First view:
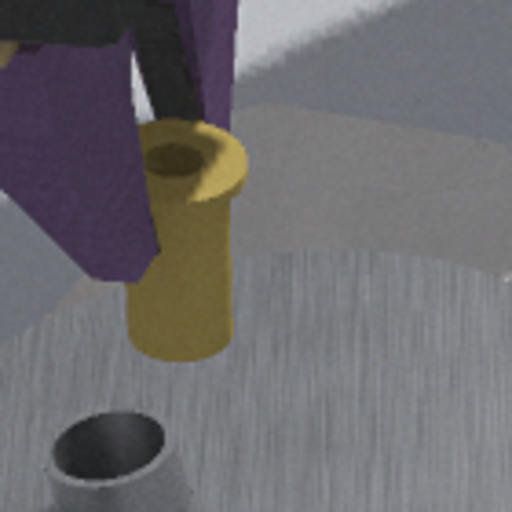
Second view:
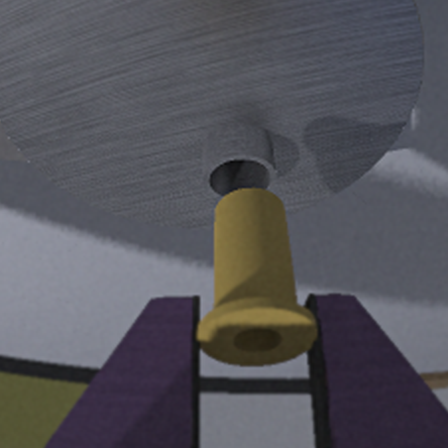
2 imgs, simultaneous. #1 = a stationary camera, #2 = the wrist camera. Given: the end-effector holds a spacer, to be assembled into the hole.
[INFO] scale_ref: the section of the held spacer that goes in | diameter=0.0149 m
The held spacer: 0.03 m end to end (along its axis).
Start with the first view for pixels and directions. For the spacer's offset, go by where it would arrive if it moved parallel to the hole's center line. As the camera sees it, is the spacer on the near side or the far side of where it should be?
the near side
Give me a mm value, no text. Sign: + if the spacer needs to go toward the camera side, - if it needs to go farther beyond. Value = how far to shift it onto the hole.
-8
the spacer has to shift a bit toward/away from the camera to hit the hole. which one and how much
away, 8 mm
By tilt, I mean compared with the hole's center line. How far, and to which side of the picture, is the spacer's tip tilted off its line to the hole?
9.0° to the left
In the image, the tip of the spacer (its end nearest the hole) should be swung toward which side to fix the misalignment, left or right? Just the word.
right
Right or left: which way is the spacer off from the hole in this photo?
It's off to the right.
